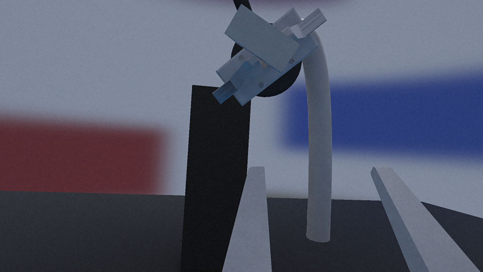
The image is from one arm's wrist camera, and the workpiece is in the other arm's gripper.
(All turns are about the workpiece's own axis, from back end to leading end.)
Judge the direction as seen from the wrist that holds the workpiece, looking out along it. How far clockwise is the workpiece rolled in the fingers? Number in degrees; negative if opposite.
18.9
